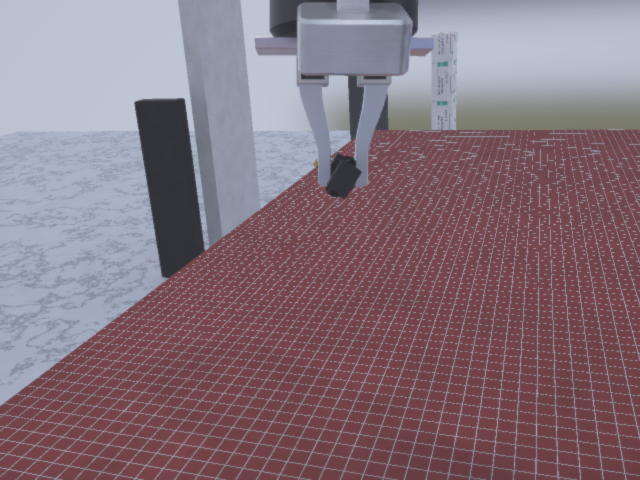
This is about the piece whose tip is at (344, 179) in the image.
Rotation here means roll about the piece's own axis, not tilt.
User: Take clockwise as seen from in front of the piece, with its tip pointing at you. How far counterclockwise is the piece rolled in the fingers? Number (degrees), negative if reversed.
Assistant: -32
